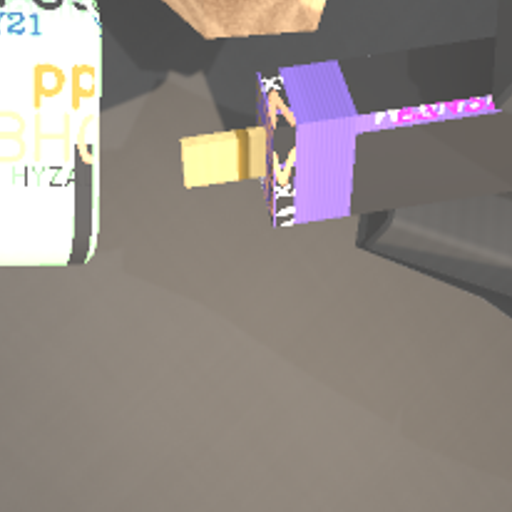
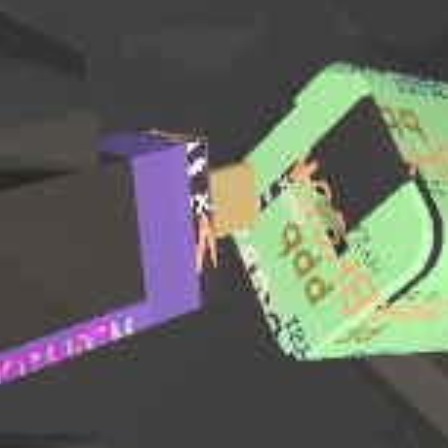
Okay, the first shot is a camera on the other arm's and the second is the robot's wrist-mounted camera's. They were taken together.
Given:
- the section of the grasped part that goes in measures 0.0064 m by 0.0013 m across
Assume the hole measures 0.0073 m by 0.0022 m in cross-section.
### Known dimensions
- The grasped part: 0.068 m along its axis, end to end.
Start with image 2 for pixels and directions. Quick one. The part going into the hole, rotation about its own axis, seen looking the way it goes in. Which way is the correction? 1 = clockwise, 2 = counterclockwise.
2
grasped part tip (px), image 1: [182, 163]
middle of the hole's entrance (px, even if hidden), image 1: [78, 143]
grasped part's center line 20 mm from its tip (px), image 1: [370, 135]
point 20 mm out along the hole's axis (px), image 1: [265, 146]
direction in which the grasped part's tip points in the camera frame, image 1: [-0.99, 0.15, -0.01]
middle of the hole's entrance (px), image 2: [329, 223]
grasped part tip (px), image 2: [252, 193]
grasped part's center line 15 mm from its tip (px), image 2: [130, 230]
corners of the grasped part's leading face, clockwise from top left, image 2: [245, 160], [254, 162], [258, 225], [249, 222]
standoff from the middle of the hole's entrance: 11.5 mm
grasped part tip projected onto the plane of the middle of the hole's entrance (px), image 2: [334, 198]
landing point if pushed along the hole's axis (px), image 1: [75, 162]
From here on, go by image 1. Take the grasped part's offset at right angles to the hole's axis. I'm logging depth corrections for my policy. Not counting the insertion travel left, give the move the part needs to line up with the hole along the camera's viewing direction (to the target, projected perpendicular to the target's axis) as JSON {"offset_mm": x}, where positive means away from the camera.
{"offset_mm": -1.8}
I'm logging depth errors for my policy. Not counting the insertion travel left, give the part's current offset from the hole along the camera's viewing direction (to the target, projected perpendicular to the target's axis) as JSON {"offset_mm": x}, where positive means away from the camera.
{"offset_mm": 1.8}
